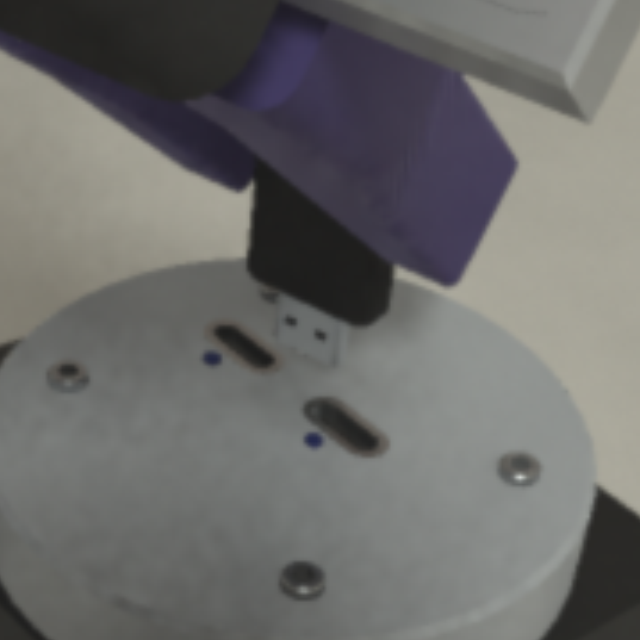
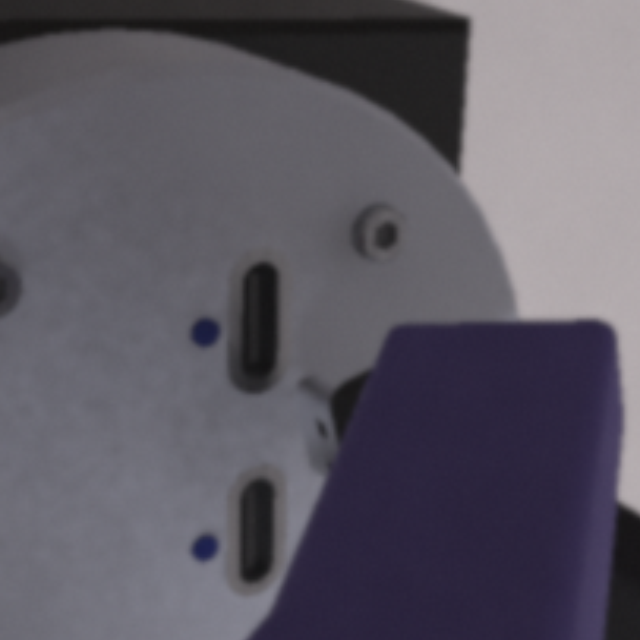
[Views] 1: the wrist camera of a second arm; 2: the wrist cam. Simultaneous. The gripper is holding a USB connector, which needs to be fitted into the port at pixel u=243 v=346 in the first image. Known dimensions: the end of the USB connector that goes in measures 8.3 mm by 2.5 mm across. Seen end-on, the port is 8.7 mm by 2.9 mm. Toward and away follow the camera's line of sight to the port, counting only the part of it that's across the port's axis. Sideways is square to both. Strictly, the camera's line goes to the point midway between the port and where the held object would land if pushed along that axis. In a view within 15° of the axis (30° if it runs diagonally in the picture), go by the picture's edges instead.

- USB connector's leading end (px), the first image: [309, 348]
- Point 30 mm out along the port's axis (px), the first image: [264, 82]
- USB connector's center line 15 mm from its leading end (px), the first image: [324, 224]
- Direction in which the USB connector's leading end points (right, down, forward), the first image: [-0.07, 0.69, 0.72]
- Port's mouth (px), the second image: [260, 321]
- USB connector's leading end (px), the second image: [314, 424]
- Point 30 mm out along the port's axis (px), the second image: [556, 483]
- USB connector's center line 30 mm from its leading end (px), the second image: [606, 613]
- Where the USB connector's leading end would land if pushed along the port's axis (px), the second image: [290, 409]
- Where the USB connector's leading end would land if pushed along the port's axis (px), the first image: [306, 372]
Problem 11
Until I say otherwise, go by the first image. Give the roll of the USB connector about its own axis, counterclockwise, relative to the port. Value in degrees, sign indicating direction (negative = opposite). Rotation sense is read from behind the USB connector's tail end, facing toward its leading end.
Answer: 16
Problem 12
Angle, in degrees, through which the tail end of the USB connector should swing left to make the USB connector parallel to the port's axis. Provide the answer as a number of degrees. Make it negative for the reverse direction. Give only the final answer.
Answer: 1
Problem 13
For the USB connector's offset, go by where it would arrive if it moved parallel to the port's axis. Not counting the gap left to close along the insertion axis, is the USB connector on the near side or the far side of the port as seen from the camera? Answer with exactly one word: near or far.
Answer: near
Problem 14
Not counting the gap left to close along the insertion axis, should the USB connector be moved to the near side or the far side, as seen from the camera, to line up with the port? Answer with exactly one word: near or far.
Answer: far
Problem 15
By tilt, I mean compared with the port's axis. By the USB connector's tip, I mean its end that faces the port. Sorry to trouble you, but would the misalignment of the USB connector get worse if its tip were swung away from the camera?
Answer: Yes
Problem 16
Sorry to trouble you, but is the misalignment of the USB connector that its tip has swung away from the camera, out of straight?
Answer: Yes
